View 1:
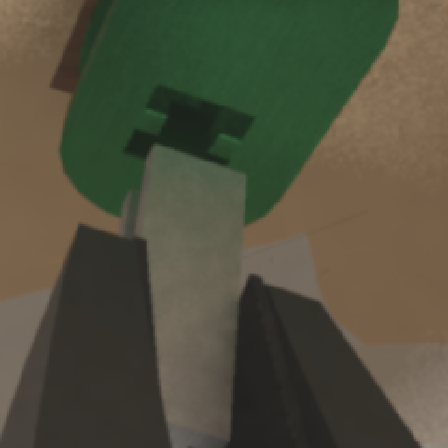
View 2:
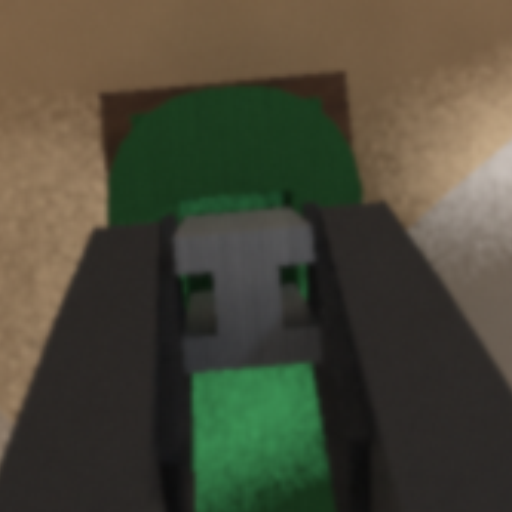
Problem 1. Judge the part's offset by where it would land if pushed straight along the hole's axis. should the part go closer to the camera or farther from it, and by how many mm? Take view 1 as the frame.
farther from the camera, 0.7 mm
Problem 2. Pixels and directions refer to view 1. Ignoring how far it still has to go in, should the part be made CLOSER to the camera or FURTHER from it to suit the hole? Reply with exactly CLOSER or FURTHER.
FURTHER
